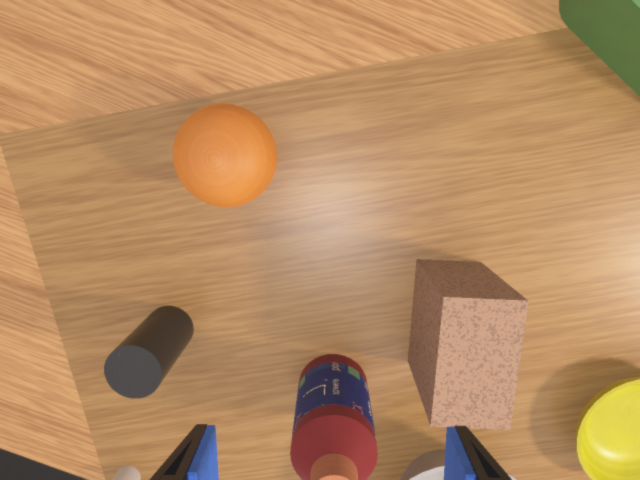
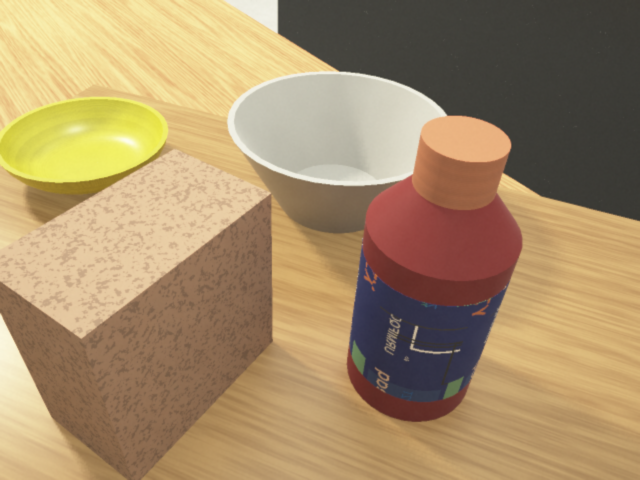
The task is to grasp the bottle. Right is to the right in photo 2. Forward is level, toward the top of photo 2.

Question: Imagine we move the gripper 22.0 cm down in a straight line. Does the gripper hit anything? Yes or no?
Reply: No
